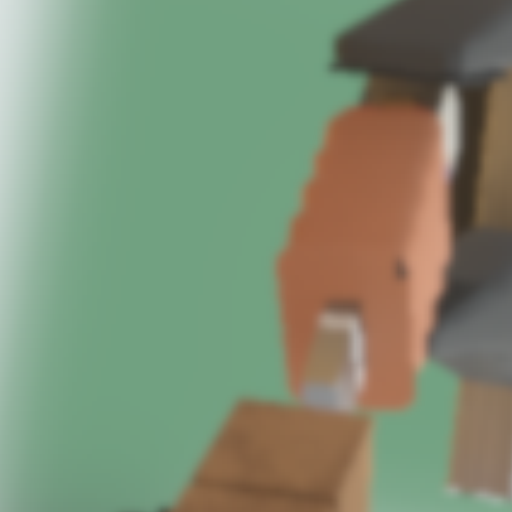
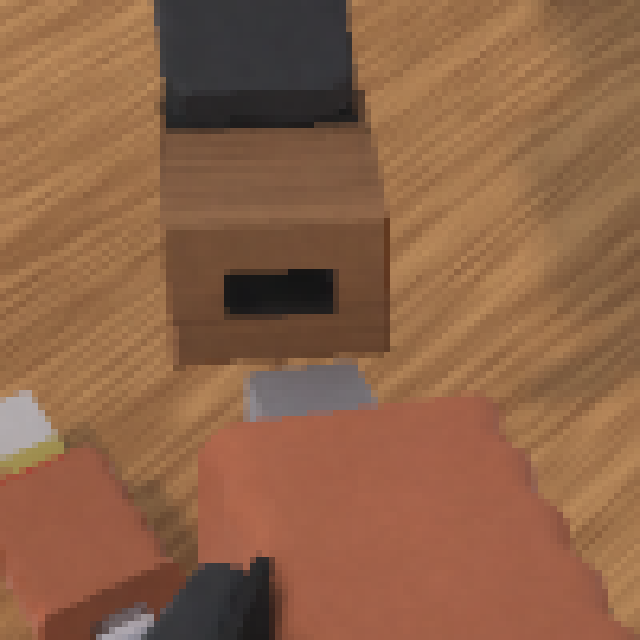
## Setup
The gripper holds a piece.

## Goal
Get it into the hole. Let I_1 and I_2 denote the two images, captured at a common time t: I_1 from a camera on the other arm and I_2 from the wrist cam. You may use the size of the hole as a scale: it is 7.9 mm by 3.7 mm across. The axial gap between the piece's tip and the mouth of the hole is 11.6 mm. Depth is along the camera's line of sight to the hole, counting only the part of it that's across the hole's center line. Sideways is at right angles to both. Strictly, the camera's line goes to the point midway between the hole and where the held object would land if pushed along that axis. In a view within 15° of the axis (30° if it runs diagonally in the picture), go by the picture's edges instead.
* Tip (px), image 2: (299, 387)
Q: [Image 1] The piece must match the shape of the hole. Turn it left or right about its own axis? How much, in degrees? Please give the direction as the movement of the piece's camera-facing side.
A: Right, 3°
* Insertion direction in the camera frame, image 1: [-0.15, 0.41, -0.90]
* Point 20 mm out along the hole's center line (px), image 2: (296, 435)
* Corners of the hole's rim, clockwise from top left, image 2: (223, 273), (334, 267), (335, 312), (226, 318)
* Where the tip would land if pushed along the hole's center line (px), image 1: (291, 476)
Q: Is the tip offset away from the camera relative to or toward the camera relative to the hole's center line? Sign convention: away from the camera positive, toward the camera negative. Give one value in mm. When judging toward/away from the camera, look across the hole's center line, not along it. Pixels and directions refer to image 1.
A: -0.1
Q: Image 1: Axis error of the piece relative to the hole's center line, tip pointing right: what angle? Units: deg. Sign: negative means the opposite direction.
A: 6
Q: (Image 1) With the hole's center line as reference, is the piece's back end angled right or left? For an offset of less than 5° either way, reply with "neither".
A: Left
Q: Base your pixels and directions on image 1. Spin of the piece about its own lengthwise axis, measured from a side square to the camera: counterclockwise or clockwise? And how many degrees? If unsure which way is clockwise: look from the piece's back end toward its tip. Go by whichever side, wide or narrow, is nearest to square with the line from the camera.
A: Clockwise, 17°
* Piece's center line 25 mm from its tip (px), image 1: (366, 265)
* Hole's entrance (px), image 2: (280, 293)
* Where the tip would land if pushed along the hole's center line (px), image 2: (289, 307)
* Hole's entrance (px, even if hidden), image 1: (305, 484)
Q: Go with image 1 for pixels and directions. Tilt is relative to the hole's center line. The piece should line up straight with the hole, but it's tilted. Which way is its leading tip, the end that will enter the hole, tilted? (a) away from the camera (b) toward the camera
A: a
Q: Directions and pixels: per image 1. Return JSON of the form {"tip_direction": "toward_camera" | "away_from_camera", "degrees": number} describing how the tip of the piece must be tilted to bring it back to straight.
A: {"tip_direction": "toward_camera", "degrees": 10}
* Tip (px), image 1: (321, 415)
